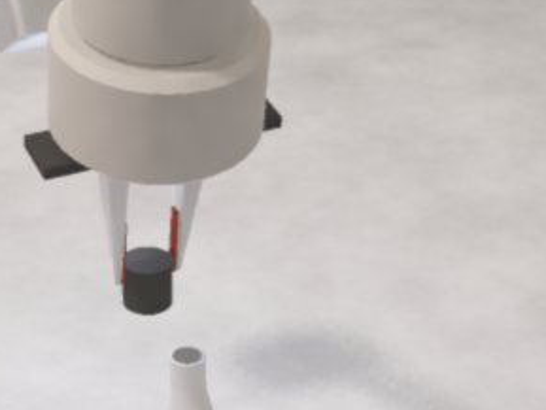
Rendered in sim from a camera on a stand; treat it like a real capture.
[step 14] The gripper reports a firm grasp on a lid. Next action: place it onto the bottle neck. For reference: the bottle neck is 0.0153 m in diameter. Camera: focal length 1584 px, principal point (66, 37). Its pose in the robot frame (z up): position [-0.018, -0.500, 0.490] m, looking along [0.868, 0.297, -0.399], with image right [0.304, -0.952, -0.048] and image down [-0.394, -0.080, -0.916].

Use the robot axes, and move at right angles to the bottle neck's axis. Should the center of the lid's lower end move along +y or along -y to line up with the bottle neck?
-y
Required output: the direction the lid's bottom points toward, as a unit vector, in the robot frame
[0.00, 0.01, -1.00]
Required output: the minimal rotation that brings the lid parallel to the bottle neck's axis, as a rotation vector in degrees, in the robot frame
[-1, 0, 0]
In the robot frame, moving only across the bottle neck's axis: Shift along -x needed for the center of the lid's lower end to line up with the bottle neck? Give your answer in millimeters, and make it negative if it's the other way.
7.3
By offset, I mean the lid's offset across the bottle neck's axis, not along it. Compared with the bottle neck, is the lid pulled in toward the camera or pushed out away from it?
Pushed out
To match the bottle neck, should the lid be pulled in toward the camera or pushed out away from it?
Pulled in
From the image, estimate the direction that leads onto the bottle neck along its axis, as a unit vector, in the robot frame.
[0.00, 0.00, -1.00]
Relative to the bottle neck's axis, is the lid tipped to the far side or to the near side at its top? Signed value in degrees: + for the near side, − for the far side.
0
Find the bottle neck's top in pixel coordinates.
(187, 355)
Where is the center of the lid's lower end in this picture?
(147, 301)
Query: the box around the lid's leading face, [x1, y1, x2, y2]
[122, 287, 172, 315]
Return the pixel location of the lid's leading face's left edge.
(122, 301)
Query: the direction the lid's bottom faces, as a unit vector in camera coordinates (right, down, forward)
[0.04, 0.91, 0.40]
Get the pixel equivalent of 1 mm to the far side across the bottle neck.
1.4
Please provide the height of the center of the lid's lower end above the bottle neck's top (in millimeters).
18.8
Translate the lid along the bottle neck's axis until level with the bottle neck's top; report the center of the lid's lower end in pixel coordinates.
(149, 339)
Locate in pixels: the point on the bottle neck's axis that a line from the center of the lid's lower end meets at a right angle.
(186, 317)
